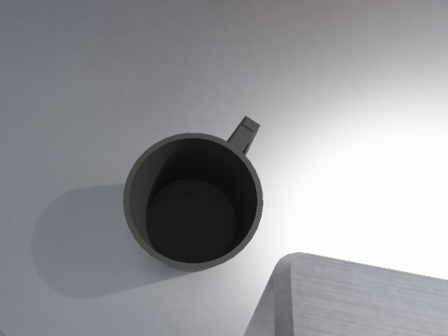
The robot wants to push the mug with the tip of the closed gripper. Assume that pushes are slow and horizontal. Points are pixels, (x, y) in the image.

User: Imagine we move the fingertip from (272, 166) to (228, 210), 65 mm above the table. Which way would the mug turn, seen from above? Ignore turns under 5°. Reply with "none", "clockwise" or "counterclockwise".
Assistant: clockwise
